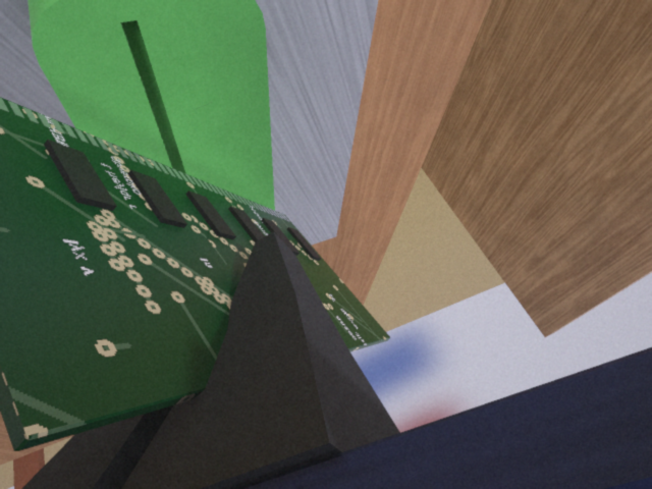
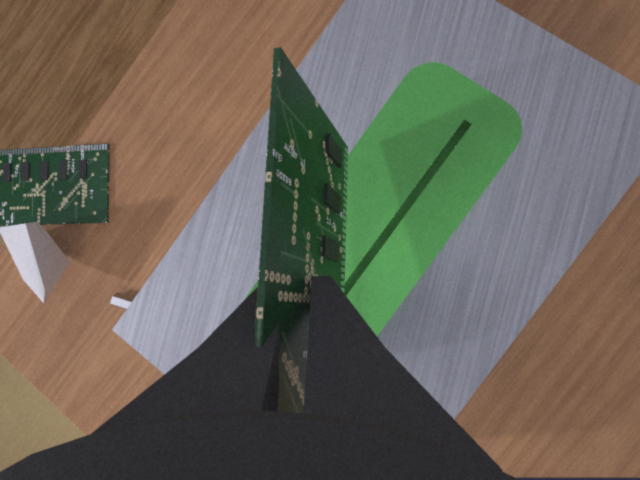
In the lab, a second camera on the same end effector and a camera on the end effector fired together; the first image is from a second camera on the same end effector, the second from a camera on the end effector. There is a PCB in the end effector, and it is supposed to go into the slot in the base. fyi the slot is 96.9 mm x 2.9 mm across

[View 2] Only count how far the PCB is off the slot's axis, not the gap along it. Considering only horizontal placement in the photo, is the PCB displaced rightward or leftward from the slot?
It's displaced leftward.

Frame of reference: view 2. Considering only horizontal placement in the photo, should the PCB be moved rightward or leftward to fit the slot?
It should be moved rightward.

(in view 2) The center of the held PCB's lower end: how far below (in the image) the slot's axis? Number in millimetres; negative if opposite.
17

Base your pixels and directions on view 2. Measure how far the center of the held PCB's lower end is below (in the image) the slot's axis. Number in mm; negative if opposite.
17

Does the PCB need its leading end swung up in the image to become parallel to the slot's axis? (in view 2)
yes

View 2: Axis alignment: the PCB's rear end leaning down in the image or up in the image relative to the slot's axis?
up

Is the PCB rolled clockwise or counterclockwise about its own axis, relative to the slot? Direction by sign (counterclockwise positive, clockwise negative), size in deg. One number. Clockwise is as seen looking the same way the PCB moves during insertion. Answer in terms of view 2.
36

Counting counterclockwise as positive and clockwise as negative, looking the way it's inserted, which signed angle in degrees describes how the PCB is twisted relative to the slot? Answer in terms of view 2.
36°

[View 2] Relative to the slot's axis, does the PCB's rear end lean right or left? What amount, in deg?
11° left

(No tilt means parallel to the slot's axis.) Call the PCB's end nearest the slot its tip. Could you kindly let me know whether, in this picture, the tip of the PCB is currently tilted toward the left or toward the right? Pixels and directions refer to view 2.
The tip is tilted toward the right.

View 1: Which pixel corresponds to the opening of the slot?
(185, 189)

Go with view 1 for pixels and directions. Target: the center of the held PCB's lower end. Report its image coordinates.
(177, 173)

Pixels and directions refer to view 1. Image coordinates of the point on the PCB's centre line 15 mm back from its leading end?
(211, 217)

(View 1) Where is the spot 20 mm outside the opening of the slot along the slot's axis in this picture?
(203, 245)

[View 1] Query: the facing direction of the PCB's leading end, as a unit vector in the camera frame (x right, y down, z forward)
[-0.61, -0.69, 0.39]

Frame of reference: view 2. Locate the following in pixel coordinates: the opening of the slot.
(381, 240)

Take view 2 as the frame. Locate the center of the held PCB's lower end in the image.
(341, 296)

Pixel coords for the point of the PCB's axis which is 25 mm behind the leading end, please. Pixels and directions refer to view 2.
(313, 291)

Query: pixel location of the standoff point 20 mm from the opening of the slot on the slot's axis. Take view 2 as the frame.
(382, 238)

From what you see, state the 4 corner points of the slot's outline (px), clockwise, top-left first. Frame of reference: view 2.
(462, 122), (469, 127), (301, 356), (294, 351)

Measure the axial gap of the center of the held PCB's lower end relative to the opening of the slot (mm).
13

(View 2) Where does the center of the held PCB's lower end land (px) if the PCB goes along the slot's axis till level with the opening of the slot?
(345, 291)

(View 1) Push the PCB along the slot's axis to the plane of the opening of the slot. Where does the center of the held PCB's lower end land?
(165, 134)
